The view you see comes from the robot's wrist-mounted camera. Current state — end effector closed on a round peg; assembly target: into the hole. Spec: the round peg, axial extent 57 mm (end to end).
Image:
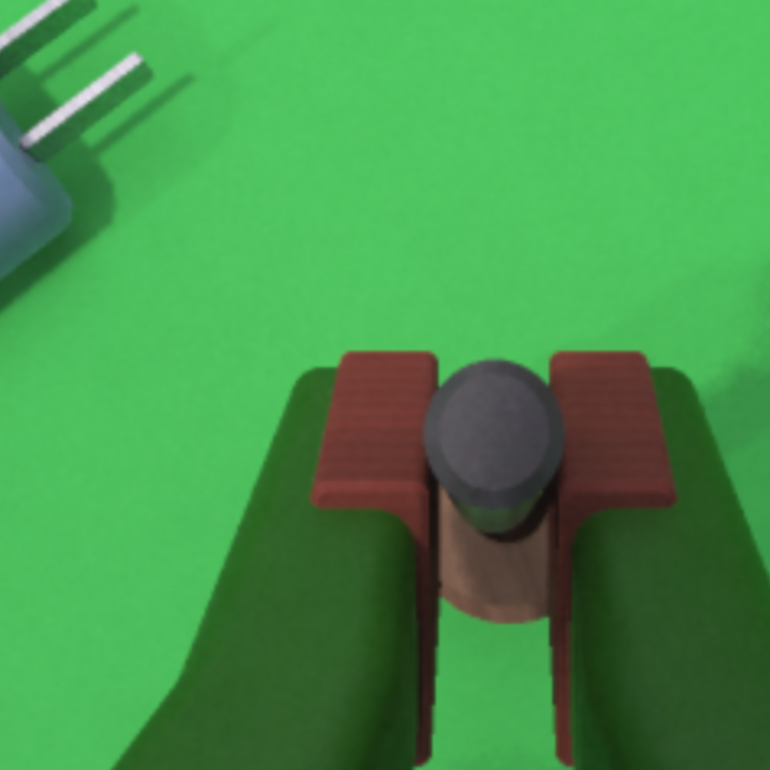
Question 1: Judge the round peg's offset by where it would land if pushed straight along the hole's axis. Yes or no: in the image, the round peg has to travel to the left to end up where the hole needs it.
No

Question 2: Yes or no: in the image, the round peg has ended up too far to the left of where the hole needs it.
Yes

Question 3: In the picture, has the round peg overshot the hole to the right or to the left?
It has overshot to the left.

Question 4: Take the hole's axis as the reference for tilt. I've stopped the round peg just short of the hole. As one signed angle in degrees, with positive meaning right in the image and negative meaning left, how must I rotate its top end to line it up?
-2°

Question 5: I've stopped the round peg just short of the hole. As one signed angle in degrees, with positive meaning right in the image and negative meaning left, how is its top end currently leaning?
2°

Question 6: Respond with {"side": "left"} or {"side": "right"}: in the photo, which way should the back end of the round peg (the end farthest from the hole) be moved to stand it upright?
{"side": "left"}
